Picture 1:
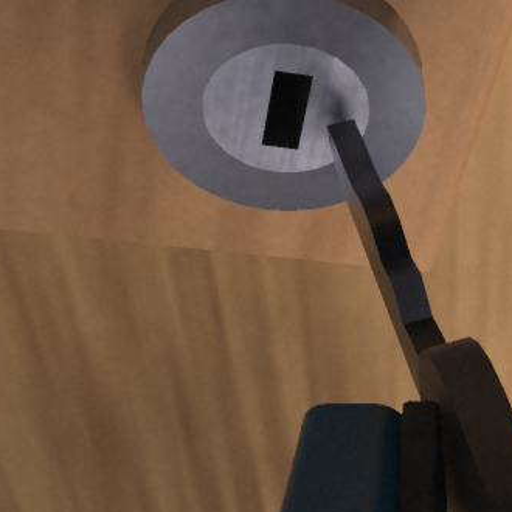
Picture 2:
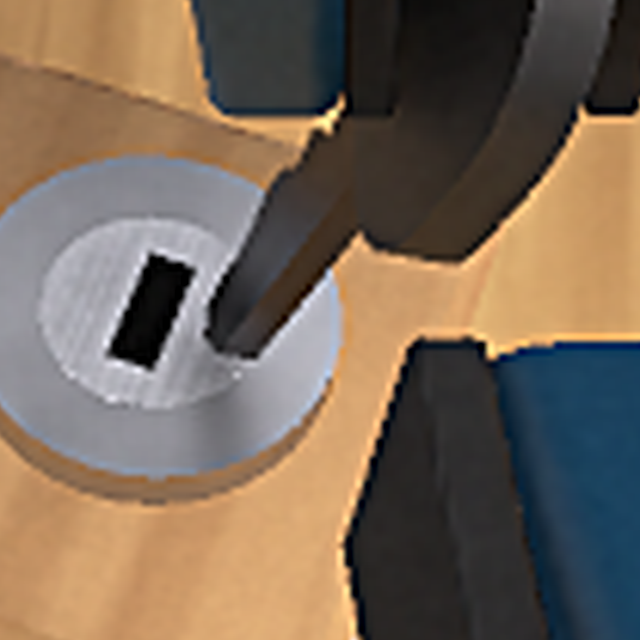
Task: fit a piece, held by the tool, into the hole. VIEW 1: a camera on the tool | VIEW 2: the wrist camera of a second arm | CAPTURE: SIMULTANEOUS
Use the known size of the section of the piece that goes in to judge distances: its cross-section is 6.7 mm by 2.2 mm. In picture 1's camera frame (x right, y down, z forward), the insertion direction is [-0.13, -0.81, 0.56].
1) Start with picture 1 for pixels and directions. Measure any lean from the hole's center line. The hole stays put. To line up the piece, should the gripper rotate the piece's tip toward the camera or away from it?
Rotate the tip 3° away from the camera.
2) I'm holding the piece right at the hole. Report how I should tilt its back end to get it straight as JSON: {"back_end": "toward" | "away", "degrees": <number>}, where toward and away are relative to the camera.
{"back_end": "toward", "degrees": 3}
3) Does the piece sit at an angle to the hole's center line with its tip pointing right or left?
Left
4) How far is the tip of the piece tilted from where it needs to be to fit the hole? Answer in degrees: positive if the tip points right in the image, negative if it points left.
-12°
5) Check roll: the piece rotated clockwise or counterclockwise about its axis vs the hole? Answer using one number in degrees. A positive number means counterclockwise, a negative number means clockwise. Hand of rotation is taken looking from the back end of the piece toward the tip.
17
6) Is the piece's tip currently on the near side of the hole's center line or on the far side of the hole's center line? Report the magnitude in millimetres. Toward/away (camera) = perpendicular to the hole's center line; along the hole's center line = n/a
Far side, 1.0 mm
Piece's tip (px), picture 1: [341, 131]
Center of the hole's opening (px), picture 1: [286, 110]
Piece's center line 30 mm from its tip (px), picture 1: [462, 444]
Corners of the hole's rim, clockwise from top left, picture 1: [274, 70], [313, 75], [298, 149], [261, 144]
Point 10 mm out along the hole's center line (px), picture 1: [291, 203]
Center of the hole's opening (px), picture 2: [151, 311]
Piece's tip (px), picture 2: [223, 325]
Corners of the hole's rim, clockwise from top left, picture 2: [149, 252], [197, 268], [153, 372], [105, 355]
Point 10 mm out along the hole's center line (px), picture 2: [166, 221]
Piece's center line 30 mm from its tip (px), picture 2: [420, 66]
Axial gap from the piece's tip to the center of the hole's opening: 1.4 mm
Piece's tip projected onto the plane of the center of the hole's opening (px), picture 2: [221, 337]
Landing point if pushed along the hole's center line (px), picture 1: [340, 119]
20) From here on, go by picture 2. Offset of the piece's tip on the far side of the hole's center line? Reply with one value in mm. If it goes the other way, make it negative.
-0.9
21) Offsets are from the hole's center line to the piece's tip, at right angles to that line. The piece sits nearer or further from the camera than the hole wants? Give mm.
Nearer, 0.9 mm.
